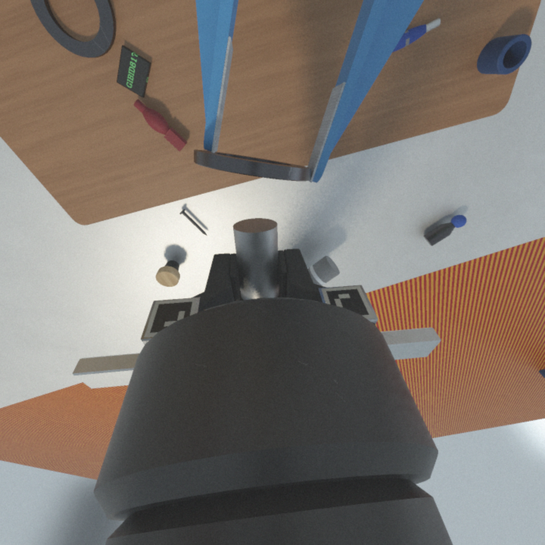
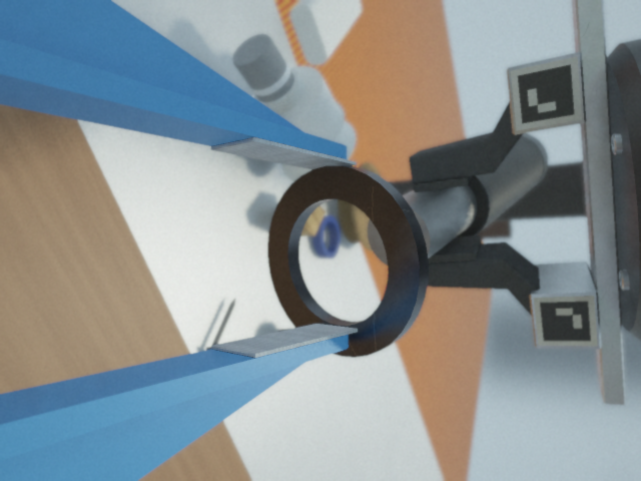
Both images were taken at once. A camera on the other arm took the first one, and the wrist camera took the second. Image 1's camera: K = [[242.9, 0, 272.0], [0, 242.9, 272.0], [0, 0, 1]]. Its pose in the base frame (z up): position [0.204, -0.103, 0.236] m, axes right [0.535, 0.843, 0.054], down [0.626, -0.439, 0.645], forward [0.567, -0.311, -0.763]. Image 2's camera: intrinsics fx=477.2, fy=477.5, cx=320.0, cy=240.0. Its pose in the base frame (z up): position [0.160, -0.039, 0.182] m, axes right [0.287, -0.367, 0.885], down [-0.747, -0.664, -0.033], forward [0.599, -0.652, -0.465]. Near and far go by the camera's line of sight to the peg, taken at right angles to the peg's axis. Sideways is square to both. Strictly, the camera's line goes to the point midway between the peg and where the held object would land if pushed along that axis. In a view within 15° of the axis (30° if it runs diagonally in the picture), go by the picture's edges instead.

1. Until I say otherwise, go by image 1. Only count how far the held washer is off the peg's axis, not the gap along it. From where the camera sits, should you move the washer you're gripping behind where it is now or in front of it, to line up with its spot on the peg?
In front
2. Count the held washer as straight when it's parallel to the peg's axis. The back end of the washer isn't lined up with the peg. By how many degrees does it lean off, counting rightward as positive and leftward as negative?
+10.6°
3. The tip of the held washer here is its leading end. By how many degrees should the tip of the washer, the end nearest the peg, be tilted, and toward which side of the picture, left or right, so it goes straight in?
10.6° to the right
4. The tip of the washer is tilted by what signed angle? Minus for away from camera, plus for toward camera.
+2.7°
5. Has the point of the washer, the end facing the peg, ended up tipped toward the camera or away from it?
Toward the camera
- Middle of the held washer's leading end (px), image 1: (253, 170)
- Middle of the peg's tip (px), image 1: (255, 224)
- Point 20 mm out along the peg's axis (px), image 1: (251, 177)
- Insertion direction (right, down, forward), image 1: [0.03, 0.87, 0.50]
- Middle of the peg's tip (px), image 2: (397, 237)
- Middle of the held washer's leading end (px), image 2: (344, 260)
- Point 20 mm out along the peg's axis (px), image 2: (360, 260)
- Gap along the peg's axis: 22 mm
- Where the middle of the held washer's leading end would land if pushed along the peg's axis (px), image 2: (387, 234)
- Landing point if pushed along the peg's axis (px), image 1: (257, 222)
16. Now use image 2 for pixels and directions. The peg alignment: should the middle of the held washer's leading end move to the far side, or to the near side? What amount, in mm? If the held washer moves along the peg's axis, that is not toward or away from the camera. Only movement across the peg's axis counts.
2 mm to the near side
